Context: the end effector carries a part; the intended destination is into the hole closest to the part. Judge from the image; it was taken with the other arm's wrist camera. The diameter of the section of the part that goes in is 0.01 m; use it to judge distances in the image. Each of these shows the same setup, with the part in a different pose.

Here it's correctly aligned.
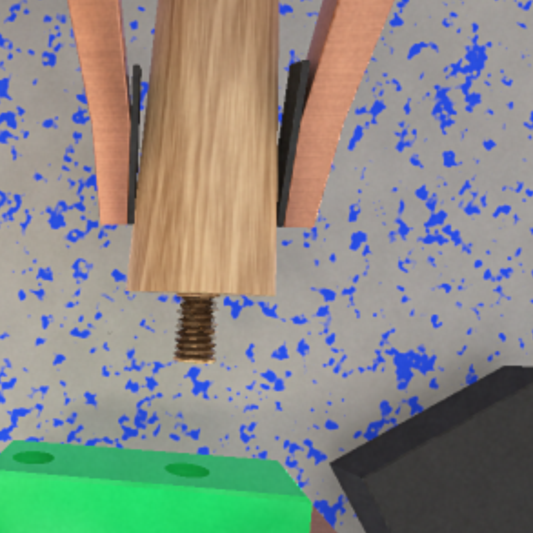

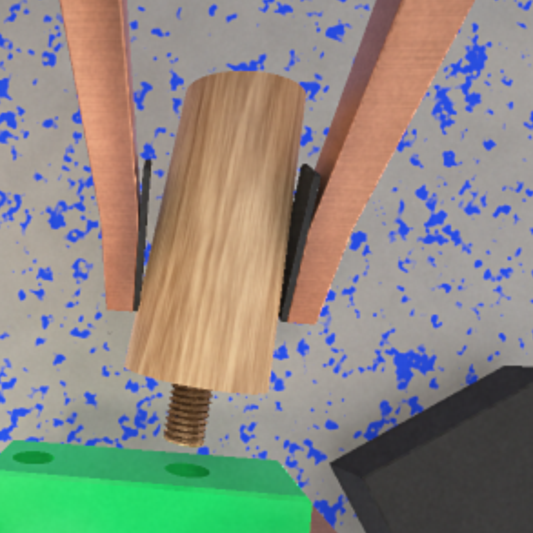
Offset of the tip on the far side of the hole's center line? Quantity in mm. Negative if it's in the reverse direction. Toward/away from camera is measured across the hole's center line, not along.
0
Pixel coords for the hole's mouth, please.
(187, 470)

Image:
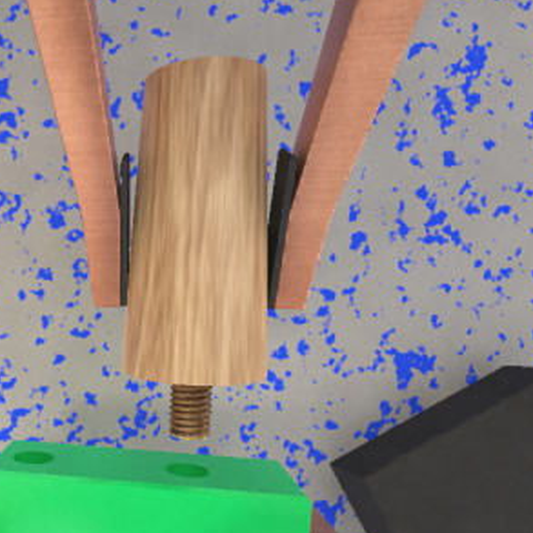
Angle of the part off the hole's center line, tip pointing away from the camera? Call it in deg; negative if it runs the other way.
3.7
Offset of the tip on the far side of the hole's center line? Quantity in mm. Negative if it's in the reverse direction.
1
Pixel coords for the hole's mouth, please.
(187, 470)

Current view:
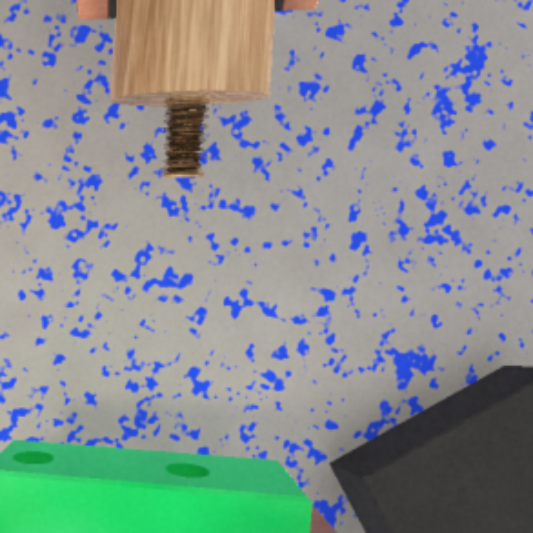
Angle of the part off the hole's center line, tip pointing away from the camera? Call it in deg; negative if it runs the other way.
15.3
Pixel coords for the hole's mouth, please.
(187, 470)

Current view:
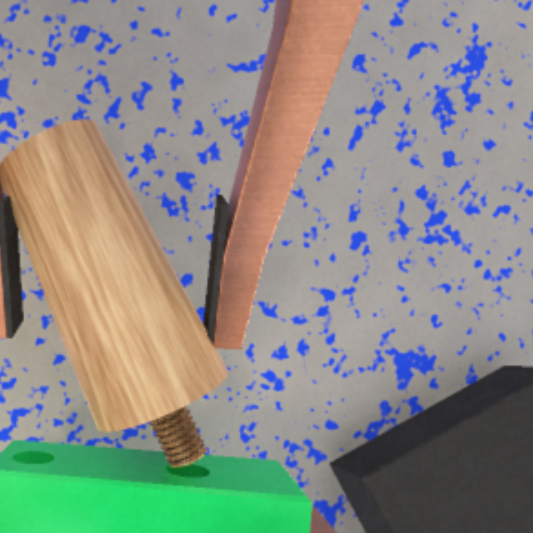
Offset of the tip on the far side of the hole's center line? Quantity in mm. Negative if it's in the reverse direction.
0
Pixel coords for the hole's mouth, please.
(187, 470)

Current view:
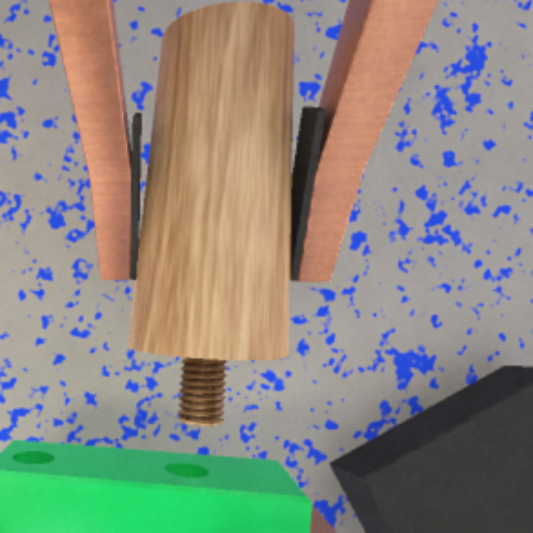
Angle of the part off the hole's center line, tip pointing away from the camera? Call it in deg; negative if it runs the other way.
0.6
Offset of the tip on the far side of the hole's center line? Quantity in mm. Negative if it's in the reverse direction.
-8
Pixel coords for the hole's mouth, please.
(187, 470)

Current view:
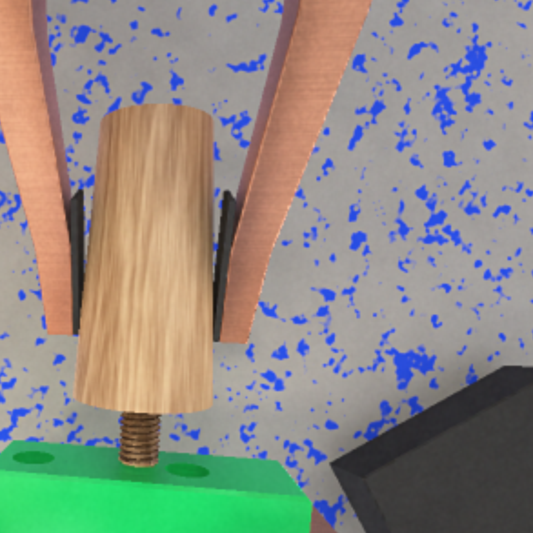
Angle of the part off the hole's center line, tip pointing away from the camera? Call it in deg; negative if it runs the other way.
0.0
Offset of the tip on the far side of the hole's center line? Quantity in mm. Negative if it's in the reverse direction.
1
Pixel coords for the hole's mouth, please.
(187, 470)

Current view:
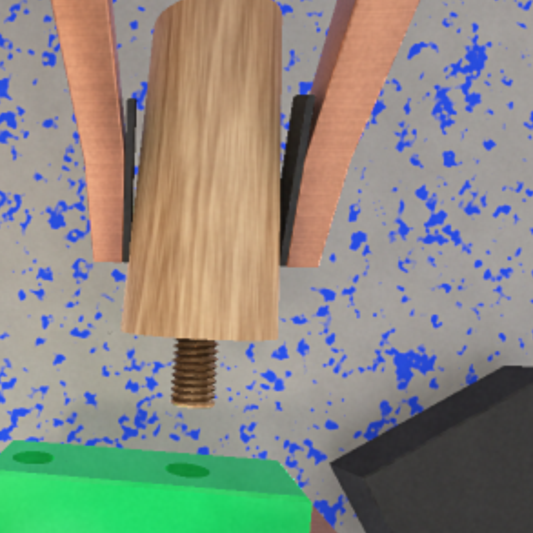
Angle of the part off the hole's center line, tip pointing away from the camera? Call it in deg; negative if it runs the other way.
0.0
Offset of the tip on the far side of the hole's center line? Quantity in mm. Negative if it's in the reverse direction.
-7
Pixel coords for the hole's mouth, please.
(187, 470)
